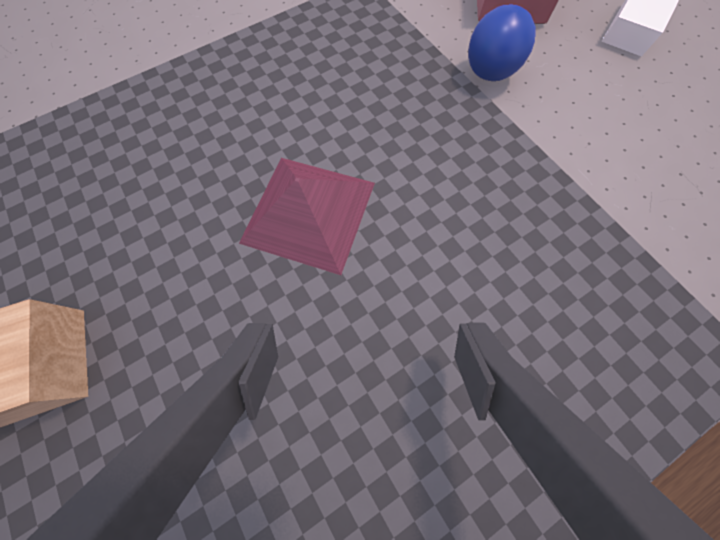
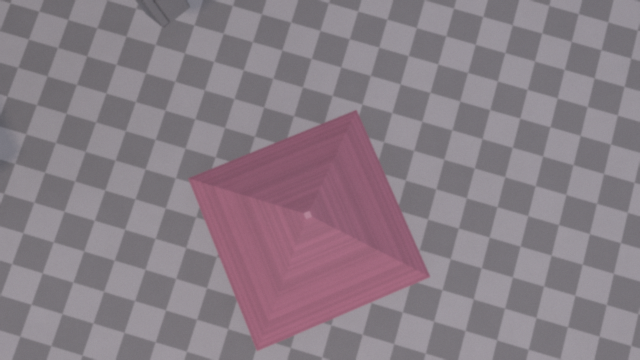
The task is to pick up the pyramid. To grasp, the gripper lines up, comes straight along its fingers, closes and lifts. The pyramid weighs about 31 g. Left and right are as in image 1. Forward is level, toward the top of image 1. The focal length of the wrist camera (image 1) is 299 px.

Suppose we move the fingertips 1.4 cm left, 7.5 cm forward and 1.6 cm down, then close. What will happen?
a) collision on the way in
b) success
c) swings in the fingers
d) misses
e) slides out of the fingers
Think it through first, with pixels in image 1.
Open fingertips: [270, 195] and [403, 194]
Their height above the table: 1.3 cm
Way in: a finger hits the pyramid at [265, 213].
Answer: a
